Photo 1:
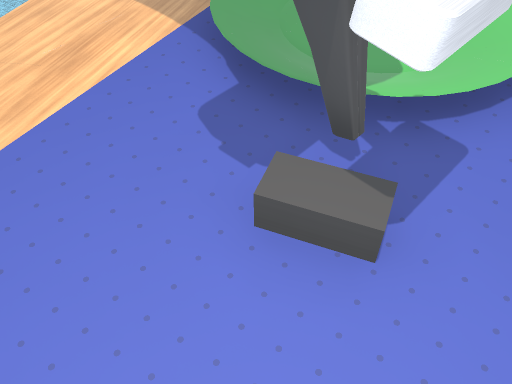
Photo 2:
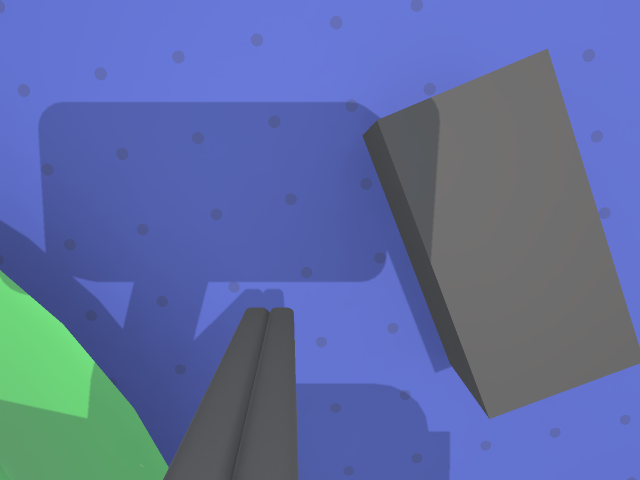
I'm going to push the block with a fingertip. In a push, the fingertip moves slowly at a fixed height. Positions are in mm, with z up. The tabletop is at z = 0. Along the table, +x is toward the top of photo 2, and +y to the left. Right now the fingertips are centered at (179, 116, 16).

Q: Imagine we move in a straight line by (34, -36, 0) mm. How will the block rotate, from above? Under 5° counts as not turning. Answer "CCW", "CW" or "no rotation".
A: CW

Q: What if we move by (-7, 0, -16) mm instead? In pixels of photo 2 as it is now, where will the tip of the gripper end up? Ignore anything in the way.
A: (279, 335)

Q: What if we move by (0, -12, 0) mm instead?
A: (329, 334)
